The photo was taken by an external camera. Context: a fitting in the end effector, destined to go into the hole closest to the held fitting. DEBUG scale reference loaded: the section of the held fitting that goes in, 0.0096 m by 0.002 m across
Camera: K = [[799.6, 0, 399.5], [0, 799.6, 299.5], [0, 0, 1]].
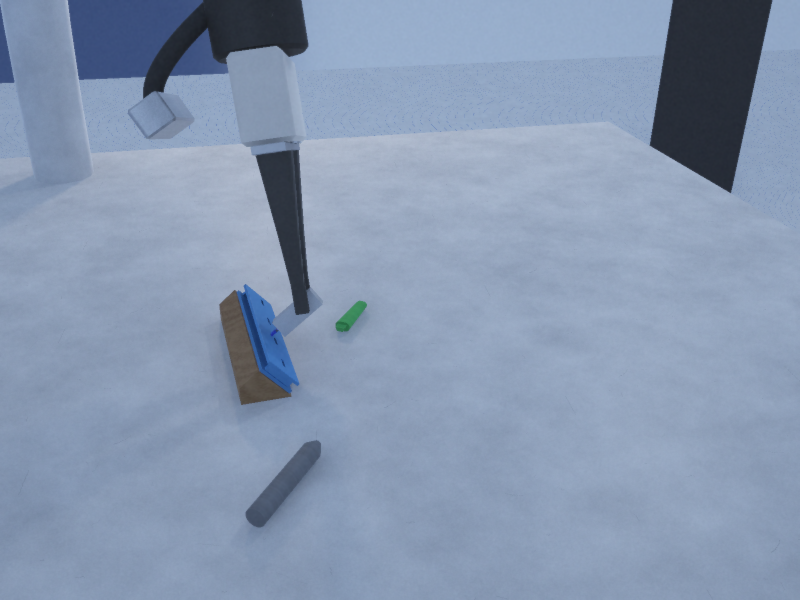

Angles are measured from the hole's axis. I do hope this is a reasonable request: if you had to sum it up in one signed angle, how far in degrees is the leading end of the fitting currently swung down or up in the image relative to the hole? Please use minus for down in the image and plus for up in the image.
+3°
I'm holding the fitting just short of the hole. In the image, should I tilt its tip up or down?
Down
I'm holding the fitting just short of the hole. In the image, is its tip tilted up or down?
Up
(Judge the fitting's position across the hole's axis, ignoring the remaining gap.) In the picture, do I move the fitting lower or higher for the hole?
Move it lower in the picture.
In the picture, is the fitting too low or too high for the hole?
It's too high in the picture.
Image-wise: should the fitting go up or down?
Down
